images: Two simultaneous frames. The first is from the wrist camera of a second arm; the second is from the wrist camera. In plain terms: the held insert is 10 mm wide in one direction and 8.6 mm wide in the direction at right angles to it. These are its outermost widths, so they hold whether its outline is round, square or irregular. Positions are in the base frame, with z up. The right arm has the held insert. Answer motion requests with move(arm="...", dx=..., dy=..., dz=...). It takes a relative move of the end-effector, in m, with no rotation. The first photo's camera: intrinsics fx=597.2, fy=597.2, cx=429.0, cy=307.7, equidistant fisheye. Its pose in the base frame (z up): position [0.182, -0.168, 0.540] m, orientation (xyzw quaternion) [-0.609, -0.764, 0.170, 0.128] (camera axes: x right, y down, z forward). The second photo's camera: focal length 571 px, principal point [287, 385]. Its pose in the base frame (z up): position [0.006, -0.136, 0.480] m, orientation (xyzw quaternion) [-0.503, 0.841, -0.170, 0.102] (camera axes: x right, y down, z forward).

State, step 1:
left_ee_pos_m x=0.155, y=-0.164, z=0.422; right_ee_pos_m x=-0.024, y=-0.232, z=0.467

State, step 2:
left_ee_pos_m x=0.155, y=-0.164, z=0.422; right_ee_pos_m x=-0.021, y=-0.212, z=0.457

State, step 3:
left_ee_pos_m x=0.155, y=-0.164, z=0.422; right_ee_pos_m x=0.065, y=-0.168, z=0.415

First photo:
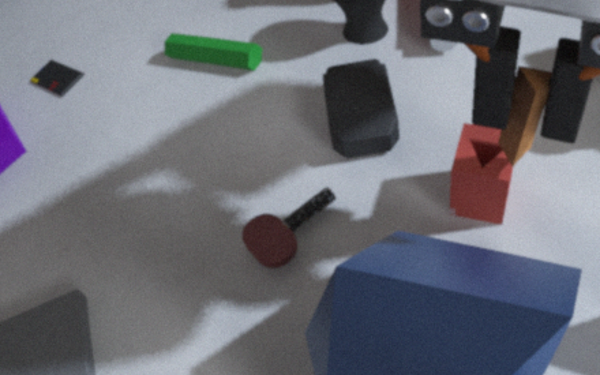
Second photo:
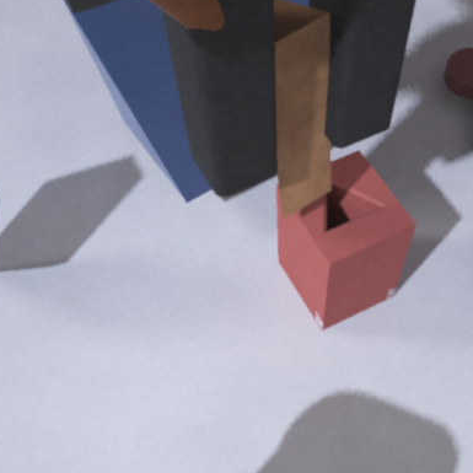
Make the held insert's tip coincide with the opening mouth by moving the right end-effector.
move(arm="right", dx=-0.003, dy=-0.009, dz=-0.005)

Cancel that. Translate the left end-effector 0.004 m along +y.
move(arm="left", dx=0.000, dy=0.004, dz=0.000)

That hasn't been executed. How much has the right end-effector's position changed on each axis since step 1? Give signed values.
x=0.089, y=0.064, z=-0.052
